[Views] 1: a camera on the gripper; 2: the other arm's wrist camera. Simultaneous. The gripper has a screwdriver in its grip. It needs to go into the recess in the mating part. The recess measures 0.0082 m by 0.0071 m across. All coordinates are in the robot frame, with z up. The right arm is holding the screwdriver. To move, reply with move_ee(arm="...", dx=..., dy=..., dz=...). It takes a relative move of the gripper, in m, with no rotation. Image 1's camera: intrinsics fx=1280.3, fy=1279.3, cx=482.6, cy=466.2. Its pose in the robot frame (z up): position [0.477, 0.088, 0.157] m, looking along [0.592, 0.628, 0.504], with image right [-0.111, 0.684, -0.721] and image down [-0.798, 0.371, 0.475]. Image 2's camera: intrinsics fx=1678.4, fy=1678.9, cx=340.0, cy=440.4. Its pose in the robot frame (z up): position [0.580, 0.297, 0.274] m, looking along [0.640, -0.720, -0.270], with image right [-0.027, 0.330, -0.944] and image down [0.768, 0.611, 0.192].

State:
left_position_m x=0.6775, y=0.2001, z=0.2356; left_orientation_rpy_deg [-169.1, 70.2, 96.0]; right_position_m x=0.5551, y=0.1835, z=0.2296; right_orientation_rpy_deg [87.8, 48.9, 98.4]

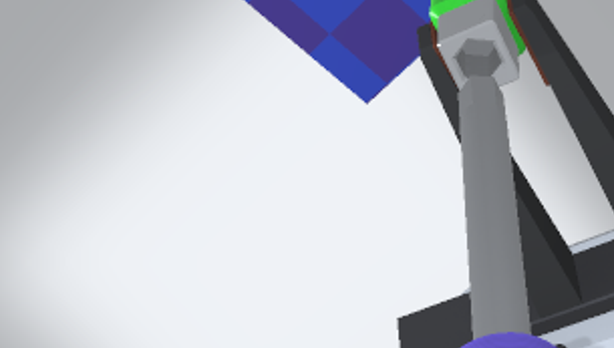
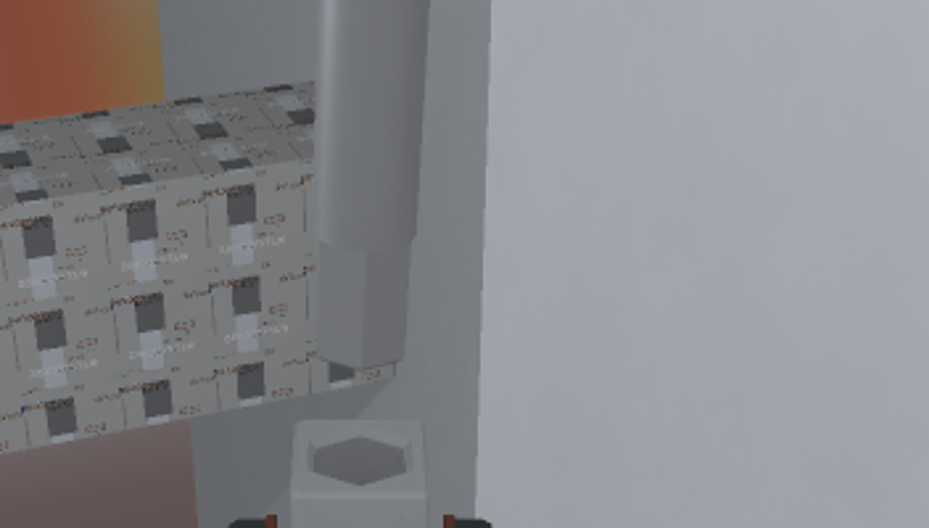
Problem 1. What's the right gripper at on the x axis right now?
0.5551
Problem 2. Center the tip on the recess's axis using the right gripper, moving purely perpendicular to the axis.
move_ee(arm="right", dx=0.0001, dy=-0.0007, dz=-0.0003)
